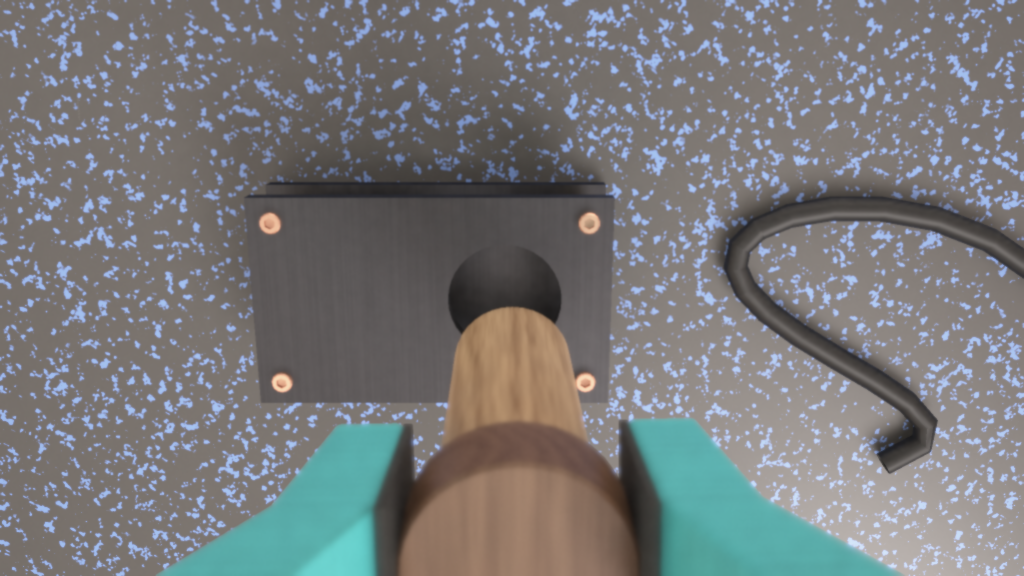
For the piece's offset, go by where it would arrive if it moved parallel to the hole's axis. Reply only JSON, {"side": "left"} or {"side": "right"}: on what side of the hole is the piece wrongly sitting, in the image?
{"side": "right"}
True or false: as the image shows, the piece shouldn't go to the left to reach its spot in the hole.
False
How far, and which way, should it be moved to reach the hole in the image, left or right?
1.6 mm left
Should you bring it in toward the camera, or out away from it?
In toward the camera
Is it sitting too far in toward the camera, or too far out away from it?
Too far out away from it
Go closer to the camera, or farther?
Closer.
